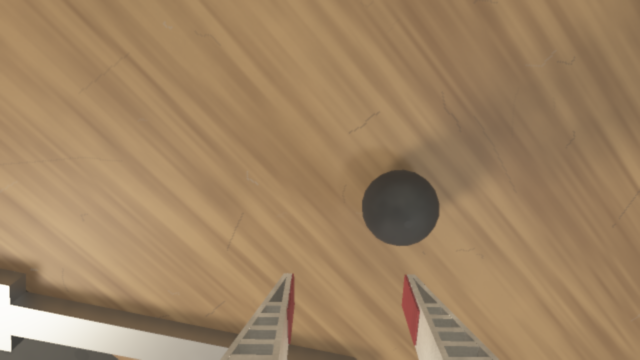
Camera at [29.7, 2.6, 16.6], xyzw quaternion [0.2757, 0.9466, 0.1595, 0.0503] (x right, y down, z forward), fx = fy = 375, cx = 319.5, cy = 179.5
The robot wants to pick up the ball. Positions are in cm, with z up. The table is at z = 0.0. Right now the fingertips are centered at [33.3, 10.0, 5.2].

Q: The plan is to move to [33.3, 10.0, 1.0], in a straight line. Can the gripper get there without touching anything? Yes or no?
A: No

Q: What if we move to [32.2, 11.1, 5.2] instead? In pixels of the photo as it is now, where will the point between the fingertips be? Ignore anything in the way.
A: [390, 298]

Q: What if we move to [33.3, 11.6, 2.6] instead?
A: [364, 280]

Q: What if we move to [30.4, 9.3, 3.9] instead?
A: [403, 221]

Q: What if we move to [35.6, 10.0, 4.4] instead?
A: [296, 303]

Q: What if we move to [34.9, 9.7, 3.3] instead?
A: [309, 273]

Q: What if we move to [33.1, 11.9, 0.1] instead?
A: [366, 253]

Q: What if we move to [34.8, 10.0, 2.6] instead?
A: [316, 268]
